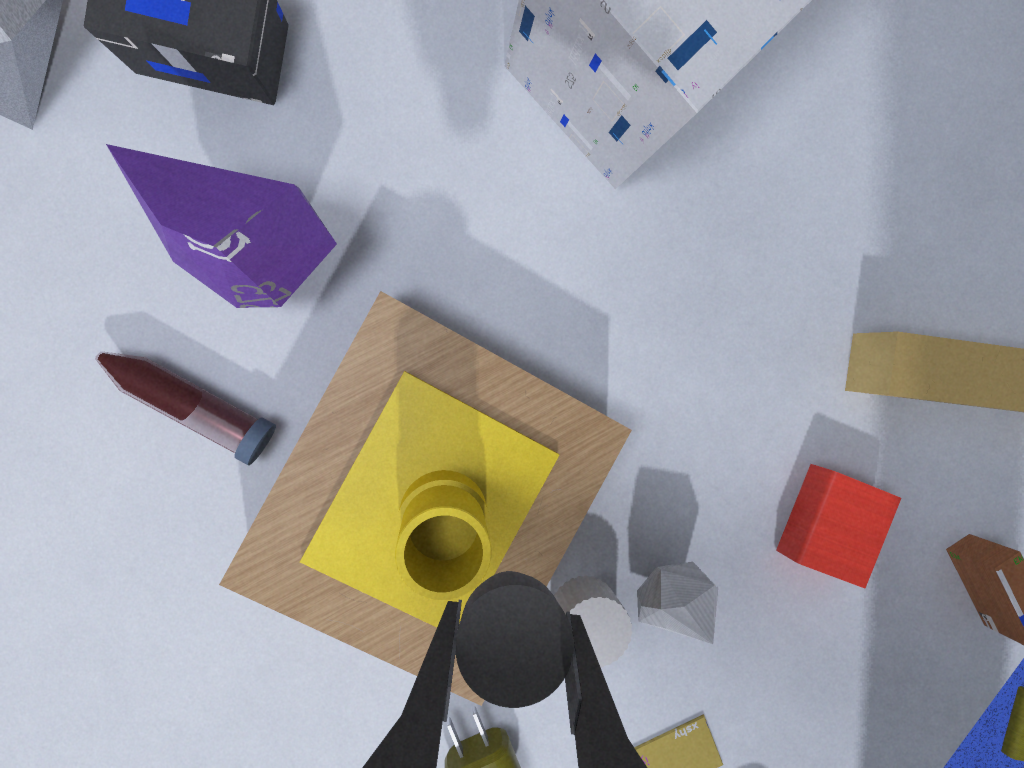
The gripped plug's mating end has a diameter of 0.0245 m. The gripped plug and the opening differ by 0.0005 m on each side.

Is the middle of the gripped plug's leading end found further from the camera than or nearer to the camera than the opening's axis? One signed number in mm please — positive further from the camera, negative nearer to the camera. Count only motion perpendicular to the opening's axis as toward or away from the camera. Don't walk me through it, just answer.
4.9
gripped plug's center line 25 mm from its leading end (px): [513, 639]
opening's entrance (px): [443, 554]
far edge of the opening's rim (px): [449, 591]
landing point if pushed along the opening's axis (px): [497, 560]
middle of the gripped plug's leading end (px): [509, 606]
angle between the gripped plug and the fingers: 22.3°
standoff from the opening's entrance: 34.7 mm
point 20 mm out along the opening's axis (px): [443, 578]
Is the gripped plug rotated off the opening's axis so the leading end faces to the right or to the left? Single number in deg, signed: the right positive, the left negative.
2.9
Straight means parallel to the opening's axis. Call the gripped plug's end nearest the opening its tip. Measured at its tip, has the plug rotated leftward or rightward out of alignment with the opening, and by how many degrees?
Rightward, 2.9°
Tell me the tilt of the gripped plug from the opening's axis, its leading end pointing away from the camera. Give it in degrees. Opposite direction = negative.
8.7
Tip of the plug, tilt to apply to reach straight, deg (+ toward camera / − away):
8.7°
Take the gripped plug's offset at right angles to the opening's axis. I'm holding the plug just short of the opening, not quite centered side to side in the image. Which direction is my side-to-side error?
Rightward.
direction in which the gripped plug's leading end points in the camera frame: [-0.05, 0.09, 1.00]
